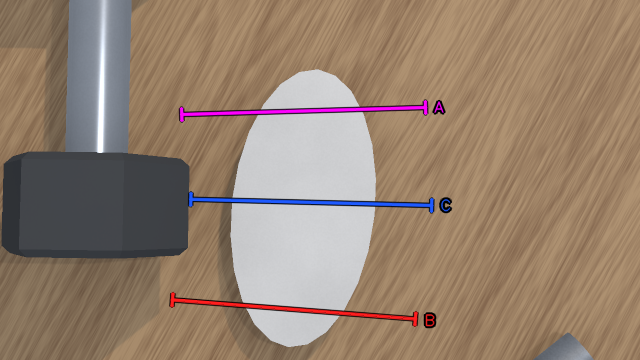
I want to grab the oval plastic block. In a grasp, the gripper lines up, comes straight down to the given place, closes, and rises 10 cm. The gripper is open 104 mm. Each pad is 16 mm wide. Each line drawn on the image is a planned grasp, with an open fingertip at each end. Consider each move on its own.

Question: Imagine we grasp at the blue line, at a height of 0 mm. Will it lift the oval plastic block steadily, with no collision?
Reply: No.

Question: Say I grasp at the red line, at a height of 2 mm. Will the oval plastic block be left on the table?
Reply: No
